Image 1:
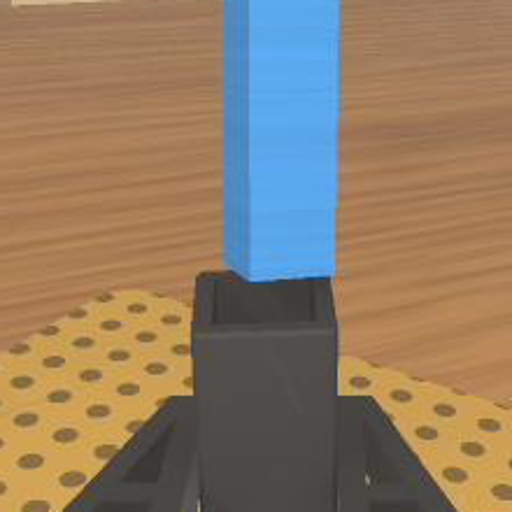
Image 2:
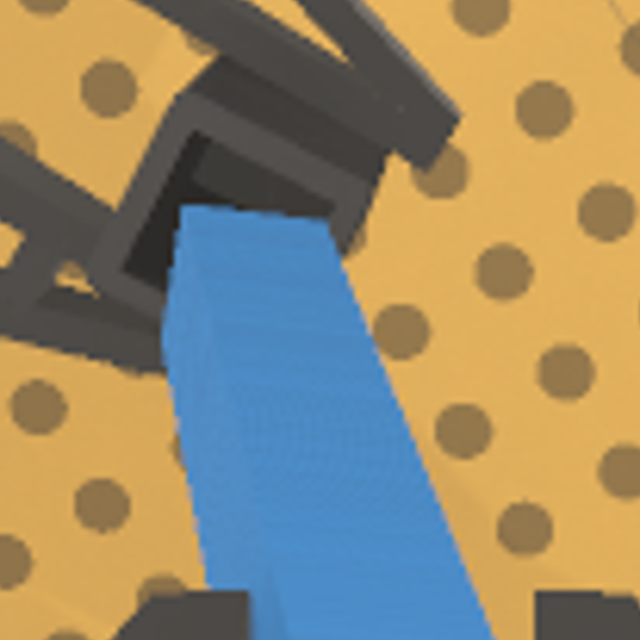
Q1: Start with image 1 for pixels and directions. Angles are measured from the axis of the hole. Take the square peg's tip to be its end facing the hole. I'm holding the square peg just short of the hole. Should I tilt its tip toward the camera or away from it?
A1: Away from the camera.
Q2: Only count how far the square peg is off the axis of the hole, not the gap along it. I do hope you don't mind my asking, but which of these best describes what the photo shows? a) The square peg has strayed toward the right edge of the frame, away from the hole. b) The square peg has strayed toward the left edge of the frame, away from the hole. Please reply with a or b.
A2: a
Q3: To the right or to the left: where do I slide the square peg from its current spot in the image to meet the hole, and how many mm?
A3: To the left, 1 mm
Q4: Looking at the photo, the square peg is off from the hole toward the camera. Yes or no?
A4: No
